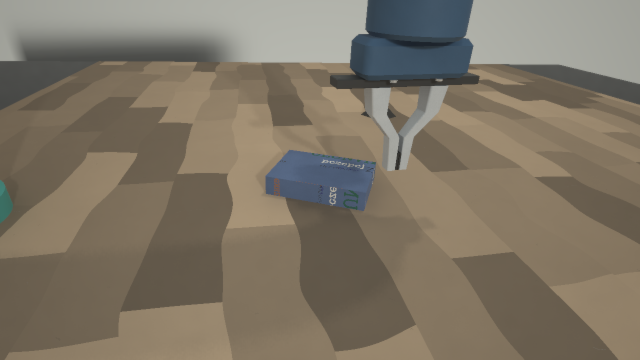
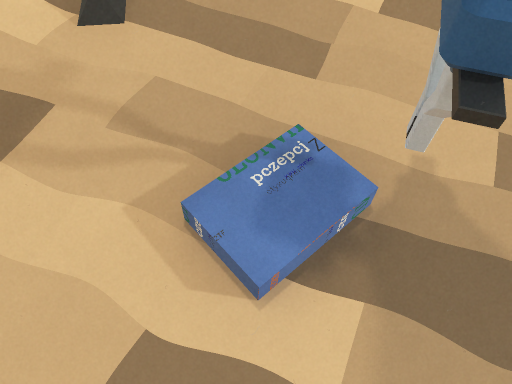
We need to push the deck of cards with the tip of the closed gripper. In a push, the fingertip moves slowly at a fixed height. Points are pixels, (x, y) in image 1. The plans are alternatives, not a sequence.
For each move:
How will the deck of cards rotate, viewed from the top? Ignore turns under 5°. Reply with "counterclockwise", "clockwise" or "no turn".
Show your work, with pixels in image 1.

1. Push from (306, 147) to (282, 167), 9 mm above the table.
Center of mass: (323, 177)
Looking along the push, its line passes 44 mm right of the center of mass.
Pushing on the right turns it counterclockwise.
Answer: counterclockwise

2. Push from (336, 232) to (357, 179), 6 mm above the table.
Center of mass: (323, 177)
Looking along the push, its line passes 31 mm right of the center of mass.
Pushing on the right turns it counterclockwise.
Answer: counterclockwise

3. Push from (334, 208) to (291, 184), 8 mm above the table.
Center of mass: (323, 177)
Looking along the push, its line passes 31 mm left of the center of mass.
Pushing on the left turns it clockwise.
Answer: clockwise
